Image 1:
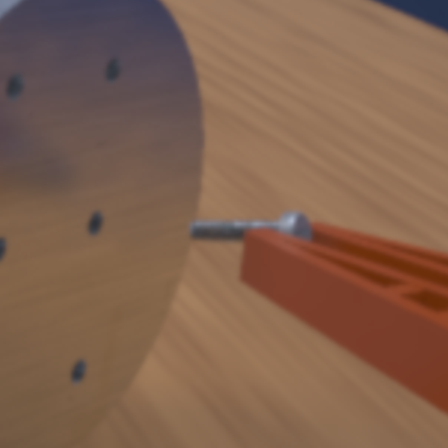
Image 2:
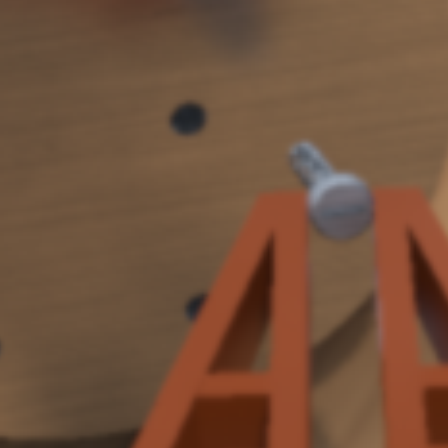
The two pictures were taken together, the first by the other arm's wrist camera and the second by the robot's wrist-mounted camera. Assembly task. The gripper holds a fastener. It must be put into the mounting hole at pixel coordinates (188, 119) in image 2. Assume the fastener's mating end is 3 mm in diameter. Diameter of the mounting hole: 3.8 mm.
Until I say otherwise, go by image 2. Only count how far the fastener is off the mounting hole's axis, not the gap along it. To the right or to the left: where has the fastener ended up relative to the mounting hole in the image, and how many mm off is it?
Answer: To the right, 8.4 mm

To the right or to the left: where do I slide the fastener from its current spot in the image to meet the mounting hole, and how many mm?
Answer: To the left, 8.4 mm

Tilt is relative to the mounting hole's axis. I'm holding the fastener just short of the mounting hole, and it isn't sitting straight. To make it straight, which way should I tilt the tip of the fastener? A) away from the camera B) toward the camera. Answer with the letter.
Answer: B

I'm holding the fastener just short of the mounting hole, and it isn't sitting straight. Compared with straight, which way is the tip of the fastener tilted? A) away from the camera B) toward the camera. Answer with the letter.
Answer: A

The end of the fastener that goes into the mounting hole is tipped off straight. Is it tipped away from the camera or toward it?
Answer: away
